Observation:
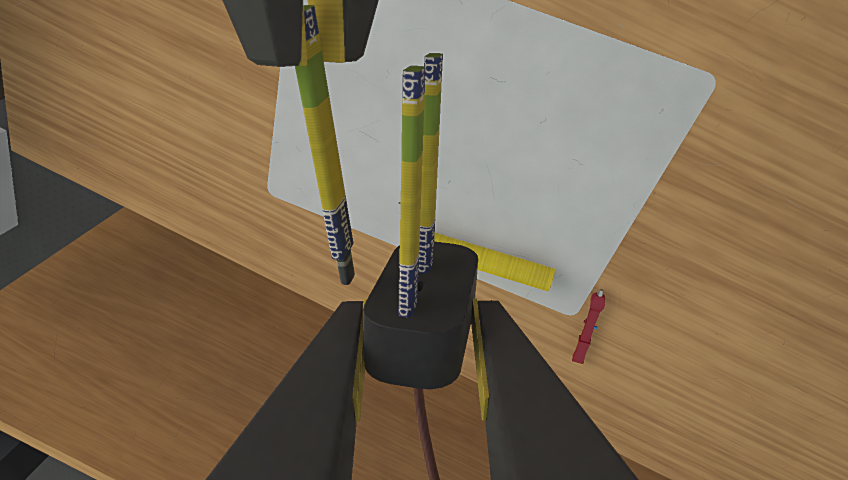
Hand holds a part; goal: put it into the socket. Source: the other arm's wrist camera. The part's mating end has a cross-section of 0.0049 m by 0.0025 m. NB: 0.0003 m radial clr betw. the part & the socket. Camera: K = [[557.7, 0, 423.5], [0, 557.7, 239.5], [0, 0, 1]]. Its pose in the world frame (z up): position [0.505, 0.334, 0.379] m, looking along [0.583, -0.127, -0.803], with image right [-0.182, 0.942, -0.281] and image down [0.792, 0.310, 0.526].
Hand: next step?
Swing the part's back end 6° to the right and 7° away from the viewer, pivoting on its leading end. Turn it 3° anticlockwise, as seen from its back end. Move the part 17.5 mm to the right. Then guide it straight in.
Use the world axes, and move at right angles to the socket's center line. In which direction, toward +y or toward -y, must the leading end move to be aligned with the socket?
+y
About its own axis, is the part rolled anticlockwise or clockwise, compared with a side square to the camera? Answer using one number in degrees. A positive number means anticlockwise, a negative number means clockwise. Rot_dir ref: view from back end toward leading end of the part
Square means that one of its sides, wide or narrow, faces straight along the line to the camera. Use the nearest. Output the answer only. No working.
-27
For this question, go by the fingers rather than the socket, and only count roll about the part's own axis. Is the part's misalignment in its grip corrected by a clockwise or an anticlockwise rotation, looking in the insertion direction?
Clockwise
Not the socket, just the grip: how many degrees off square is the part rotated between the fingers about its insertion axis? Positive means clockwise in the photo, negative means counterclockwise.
-21°
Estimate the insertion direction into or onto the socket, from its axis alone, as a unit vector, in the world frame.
[0.97, 0.19, 0.14]
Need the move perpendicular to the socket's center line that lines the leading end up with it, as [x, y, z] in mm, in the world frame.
[-2.4, 16.3, -5.9]
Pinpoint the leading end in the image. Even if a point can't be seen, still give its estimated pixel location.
(348, 279)
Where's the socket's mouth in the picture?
(417, 285)
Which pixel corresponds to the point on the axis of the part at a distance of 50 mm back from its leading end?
(313, 83)
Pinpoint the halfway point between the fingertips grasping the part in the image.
(309, 63)
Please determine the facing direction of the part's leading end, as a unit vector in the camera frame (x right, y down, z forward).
[0.07, 0.83, 0.55]
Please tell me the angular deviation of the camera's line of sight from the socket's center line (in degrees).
60°
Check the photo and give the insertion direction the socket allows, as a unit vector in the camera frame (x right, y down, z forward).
[-0.03, 0.90, 0.43]
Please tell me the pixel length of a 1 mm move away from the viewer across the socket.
2.0
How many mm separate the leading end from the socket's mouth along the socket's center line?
1.9 mm
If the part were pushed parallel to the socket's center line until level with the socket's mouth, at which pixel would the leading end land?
(348, 286)
